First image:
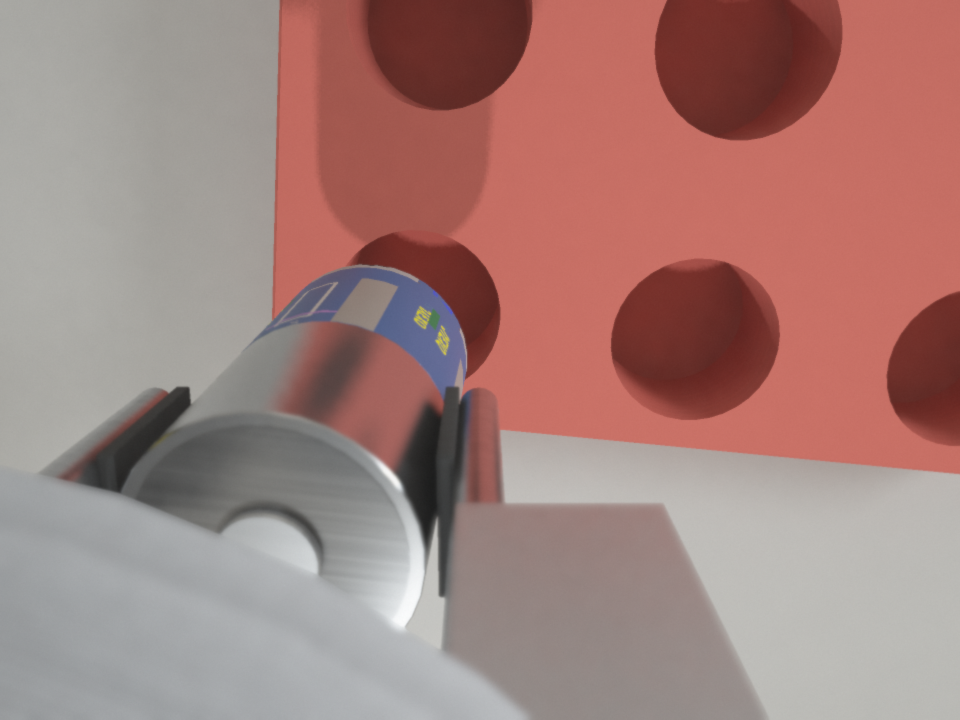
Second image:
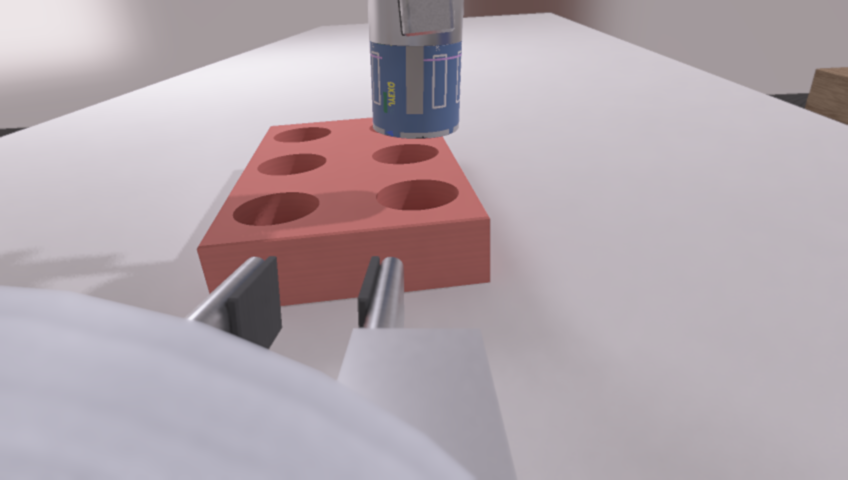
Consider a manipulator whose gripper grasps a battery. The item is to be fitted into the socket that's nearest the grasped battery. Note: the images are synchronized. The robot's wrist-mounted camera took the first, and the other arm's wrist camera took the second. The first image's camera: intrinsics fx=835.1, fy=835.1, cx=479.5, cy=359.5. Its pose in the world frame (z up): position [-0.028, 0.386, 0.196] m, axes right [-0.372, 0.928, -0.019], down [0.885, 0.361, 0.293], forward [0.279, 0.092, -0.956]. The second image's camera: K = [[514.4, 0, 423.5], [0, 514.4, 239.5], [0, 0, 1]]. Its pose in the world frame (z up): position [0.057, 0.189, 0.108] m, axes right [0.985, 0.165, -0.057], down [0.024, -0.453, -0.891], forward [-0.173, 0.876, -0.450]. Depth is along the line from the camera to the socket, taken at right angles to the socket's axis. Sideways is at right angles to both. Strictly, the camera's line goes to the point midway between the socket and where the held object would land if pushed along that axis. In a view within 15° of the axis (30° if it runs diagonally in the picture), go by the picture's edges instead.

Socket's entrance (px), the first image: (416, 314)
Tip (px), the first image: (372, 357)
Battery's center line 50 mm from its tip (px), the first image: (296, 503)
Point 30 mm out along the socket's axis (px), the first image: (400, 356)
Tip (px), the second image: (416, 126)
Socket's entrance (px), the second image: (417, 193)
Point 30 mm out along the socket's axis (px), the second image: (412, 122)
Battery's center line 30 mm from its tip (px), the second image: (415, 44)
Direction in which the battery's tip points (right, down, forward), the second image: [0.00, 0.88, 0.47]
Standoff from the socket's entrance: 29.5 mm
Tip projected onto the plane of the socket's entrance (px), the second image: (420, 198)
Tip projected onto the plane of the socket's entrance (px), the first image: (392, 315)

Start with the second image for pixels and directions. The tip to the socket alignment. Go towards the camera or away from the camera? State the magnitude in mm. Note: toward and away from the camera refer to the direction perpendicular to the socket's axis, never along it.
Away, 4.8 mm

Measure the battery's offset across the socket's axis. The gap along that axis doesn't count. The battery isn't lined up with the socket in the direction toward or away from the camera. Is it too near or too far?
Too near

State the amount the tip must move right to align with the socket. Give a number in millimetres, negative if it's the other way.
-1.2

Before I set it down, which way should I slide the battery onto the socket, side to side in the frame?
Left

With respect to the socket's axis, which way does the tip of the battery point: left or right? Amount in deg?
Left, 4°

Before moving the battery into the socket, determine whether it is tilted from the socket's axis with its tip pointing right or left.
Left

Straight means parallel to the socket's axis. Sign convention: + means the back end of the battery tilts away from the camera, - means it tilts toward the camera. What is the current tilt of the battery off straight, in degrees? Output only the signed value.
-2

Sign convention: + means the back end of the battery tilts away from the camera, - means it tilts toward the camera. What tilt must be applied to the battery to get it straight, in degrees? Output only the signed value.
+2

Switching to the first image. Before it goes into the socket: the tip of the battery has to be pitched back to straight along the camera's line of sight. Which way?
Away from the lens

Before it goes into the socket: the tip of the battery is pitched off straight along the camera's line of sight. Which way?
Toward the lens

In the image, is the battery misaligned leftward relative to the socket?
Yes
